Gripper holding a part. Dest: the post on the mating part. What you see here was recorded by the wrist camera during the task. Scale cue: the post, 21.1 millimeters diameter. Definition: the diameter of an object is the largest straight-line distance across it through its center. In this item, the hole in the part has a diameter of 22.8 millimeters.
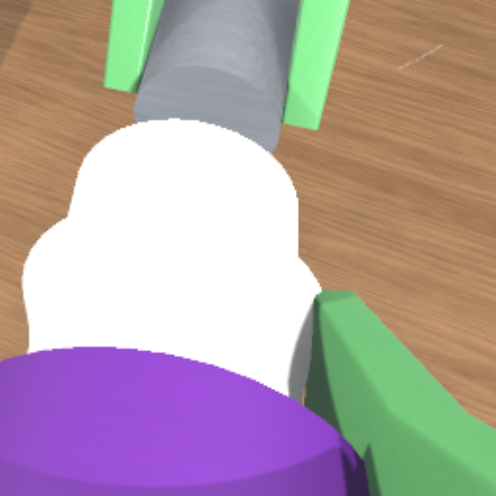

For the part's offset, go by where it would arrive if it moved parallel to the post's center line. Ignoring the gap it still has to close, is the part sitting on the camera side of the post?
Yes
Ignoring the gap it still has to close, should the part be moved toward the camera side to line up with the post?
No
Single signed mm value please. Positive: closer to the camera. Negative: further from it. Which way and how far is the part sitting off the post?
2.6
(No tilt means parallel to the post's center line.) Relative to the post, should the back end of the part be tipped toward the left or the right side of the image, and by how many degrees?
Toward the left side, 4.2 degrees
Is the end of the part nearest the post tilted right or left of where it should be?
left
